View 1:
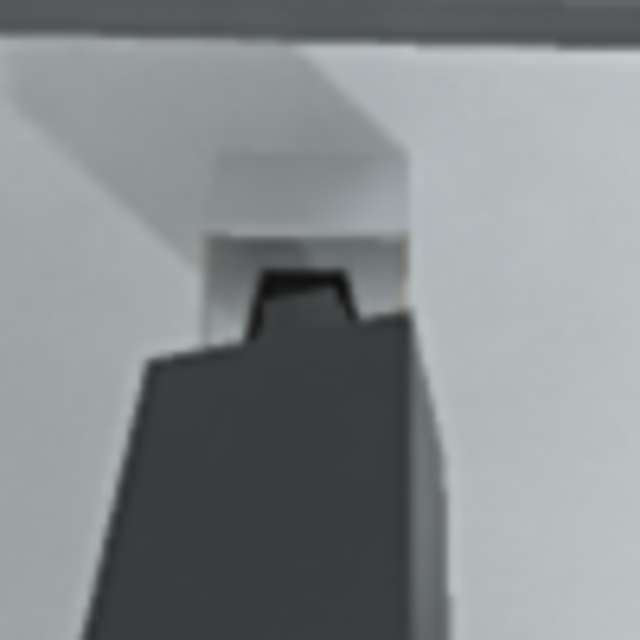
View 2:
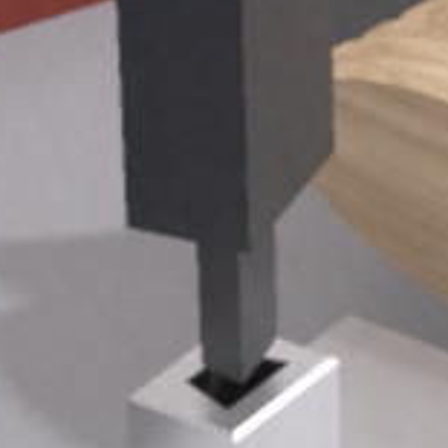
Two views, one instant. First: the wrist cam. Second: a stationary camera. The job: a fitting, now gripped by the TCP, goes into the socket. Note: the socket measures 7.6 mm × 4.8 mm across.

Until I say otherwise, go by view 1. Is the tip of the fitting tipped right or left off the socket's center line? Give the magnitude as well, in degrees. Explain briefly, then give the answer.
Tip at [306, 318]
30 mm back along its center line: [287, 517]
If it were straight, that would be at [287, 517]
The difference has a component of 0.0 px left
At about 18.53 px/mm, that's 0.0 / 18.53 = 0.0 mm
Its rear end leans asin(0.0 / 30) = 0° that way
=> 0°
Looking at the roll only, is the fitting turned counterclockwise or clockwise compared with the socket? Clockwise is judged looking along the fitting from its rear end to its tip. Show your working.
Across its tip, its midline runs from [264, 326] to [348, 310]
Matched to the socket, that would run from [263, 317] to [349, 319]
So it's rolled about 13° counterclockwise
=> counterclockwise
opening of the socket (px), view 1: [304, 306]
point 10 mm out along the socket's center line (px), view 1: [298, 364]
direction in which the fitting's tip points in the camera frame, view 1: [-0.01, -0.38, 0.93]
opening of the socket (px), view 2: [232, 375]
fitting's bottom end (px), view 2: [237, 360]
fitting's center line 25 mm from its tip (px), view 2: [227, 75]
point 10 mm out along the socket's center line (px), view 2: [229, 264]
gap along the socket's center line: 1.4 mm
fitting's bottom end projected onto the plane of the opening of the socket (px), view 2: [237, 376]
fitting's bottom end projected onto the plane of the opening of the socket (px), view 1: [306, 310]
